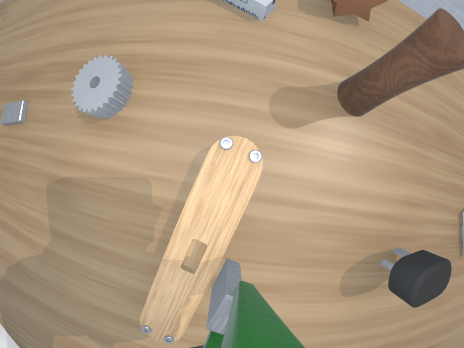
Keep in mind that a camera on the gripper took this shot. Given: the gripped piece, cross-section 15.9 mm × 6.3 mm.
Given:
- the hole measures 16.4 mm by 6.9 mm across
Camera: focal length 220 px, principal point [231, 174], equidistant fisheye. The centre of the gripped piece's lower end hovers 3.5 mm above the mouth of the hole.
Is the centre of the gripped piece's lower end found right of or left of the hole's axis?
right
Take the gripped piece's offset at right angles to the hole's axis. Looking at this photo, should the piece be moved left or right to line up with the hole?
It should be moved left.
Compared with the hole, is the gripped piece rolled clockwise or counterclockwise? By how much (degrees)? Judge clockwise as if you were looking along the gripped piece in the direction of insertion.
clockwise, 1°
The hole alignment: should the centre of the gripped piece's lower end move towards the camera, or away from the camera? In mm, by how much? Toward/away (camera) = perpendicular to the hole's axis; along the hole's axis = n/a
towards, 4 mm
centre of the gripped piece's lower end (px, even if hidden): [225, 274]
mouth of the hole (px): [193, 256]
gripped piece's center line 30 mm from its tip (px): [224, 315]
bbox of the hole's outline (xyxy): [180, 238, 207, 274]
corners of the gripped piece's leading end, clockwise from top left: [227, 259], [238, 263], [224, 289], [214, 285]
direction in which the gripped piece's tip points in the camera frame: [-0.01, -0.01, 1.00]
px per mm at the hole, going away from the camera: 2.0
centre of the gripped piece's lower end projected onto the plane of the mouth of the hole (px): [225, 271]
